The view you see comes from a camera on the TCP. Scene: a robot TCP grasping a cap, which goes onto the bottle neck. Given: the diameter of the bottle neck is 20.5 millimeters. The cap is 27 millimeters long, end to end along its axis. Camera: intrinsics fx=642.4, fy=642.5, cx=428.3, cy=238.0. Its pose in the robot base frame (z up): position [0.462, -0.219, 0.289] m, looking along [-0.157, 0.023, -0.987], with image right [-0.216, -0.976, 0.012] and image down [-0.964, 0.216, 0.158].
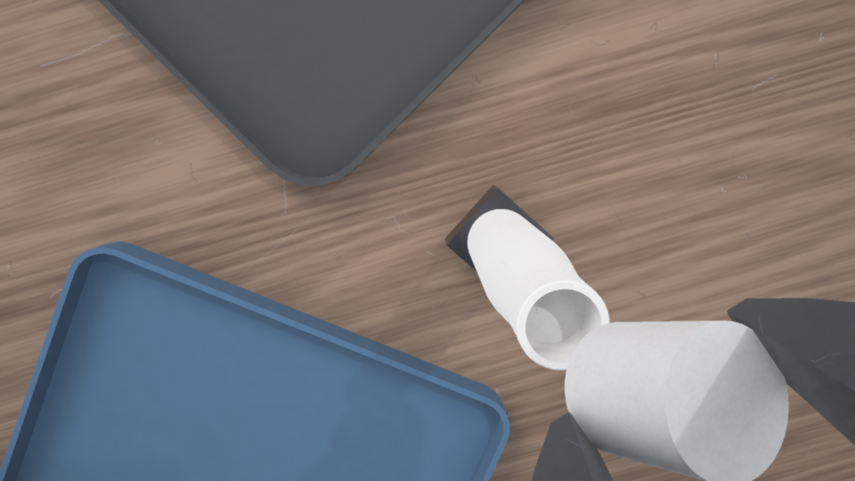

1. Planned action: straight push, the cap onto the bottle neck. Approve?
No. Swing the cap's tail end 21 degrees left and 16 degrees down in the image, pivoting on its leading end. Move the cap 6.5 mm left and 6.2 mm up in the image. Then guide it straight on.
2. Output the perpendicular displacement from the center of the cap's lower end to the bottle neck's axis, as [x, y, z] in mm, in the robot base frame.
[7.4, 5.1, 0.0]
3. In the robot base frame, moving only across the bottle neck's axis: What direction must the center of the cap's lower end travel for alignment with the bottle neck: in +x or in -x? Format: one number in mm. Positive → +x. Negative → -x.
+7.4
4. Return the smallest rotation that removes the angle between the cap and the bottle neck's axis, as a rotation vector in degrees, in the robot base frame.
[-24, -11, 0]
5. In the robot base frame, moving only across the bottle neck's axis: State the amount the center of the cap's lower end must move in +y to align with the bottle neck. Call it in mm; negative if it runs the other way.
+5.1
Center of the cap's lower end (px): (619, 387)
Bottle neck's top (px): (563, 326)
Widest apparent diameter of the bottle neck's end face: 90 px
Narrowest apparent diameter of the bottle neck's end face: 85 px
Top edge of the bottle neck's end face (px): (565, 282)
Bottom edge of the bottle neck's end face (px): (562, 369)
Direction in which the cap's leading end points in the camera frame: [-0.36, 0.13, 0.92]
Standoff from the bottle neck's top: 19.4 mm
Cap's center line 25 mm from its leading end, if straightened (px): (668, 450)
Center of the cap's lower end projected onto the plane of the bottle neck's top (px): (592, 353)
